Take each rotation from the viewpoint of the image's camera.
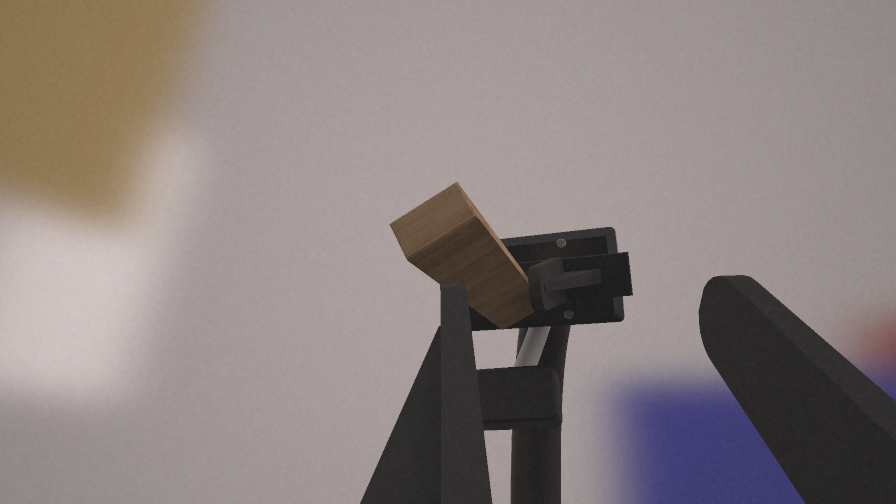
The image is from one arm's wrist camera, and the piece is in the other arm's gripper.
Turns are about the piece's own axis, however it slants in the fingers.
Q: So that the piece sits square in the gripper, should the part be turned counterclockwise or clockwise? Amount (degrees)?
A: 26° clockwise

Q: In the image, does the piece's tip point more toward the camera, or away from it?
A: Toward
